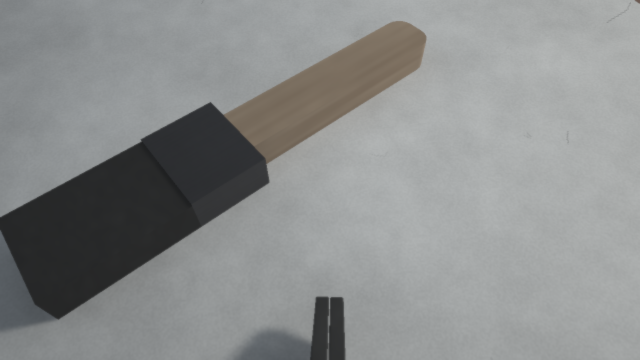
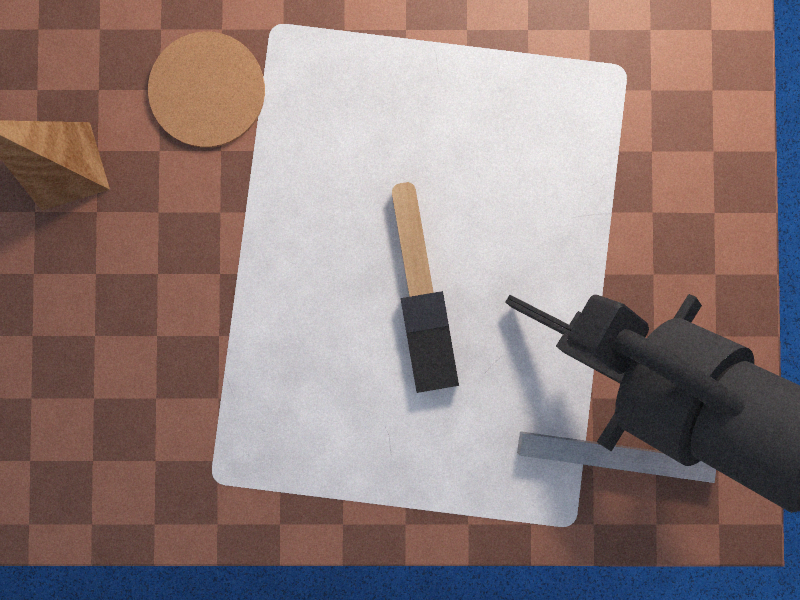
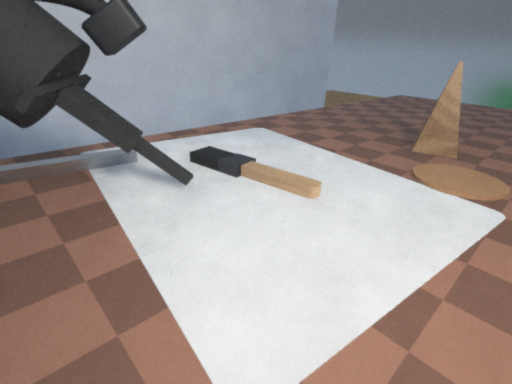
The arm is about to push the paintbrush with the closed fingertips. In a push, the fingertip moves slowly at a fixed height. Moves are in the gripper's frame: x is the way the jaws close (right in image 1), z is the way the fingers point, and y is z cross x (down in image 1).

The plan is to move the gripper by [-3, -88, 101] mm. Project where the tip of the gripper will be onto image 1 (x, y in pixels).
[331, 5]

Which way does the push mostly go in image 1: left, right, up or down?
up

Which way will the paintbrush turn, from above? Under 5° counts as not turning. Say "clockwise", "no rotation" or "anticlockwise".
anticlockwise

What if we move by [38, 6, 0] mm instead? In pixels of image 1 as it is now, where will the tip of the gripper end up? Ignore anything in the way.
[477, 343]
